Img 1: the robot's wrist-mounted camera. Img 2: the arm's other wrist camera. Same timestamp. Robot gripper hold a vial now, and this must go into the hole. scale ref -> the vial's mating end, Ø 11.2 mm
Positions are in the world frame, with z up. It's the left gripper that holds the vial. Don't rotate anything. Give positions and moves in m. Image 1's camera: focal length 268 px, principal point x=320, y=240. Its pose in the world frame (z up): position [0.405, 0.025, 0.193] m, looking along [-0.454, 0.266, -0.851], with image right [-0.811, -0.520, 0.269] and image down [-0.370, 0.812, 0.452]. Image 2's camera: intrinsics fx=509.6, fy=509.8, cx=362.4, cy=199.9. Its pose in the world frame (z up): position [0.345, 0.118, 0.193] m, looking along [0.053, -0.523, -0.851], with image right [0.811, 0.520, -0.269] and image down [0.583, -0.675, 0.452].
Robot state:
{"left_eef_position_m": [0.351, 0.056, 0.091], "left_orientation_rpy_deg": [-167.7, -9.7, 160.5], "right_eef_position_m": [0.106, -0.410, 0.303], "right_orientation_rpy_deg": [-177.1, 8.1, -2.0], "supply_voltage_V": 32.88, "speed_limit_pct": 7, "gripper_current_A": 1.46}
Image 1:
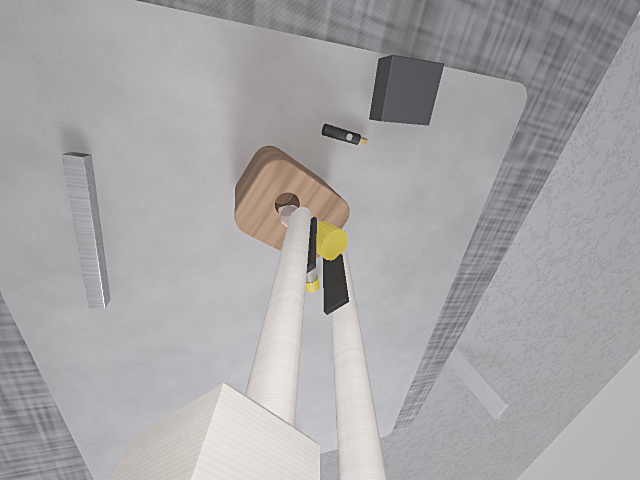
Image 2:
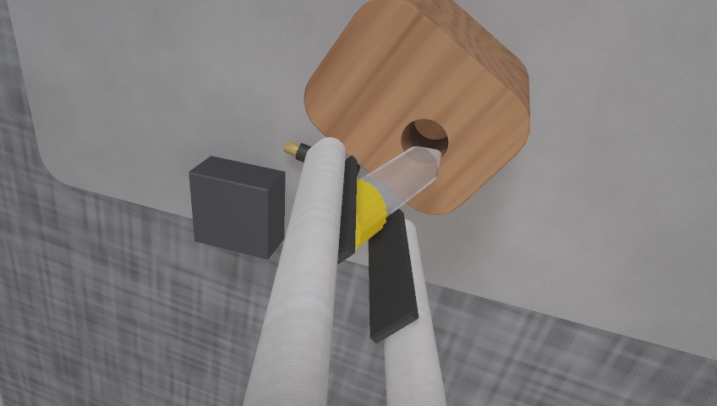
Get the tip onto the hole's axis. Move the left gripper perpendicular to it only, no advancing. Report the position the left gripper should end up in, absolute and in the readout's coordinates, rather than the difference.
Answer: [0.347, 0.054, 0.091]
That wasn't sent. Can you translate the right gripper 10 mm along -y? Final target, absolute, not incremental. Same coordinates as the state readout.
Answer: [0.106, -0.420, 0.303]
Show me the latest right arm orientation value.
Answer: [-177.1, 8.1, -2.0]
